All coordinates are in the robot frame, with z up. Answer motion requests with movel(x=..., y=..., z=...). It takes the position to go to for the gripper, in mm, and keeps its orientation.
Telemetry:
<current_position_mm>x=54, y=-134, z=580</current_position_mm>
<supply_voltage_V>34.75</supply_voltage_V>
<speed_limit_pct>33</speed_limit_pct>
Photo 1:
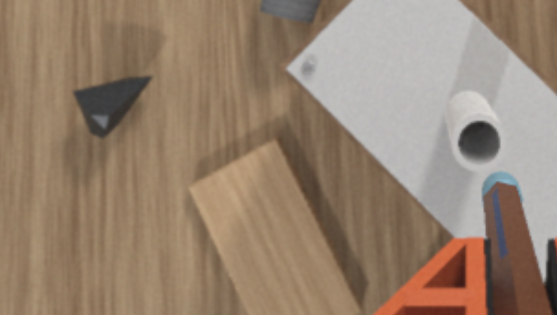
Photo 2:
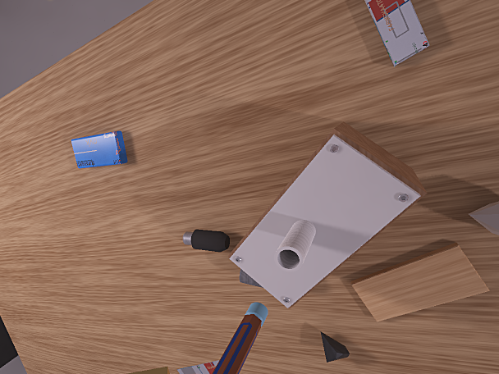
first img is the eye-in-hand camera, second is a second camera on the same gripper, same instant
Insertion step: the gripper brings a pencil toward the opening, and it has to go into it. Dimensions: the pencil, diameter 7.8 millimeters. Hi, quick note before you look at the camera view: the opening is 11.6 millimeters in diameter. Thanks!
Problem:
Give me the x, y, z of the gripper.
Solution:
x=54, y=-134, z=580
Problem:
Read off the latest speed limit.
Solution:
33%
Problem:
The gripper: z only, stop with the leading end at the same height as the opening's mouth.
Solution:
movel(x=54, y=-134, z=529)
